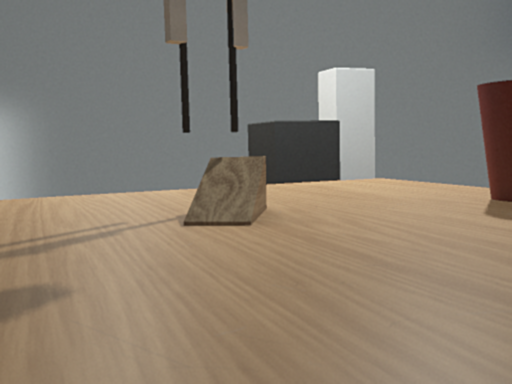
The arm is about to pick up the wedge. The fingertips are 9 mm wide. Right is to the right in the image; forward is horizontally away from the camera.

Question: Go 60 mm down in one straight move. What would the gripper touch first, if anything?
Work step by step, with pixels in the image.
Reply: Path of the gripper's tip: (211, 132) to (213, 202)
Height above the table: 65 mm to 5 mm
Nothing is in the way.
Answer: Nothing
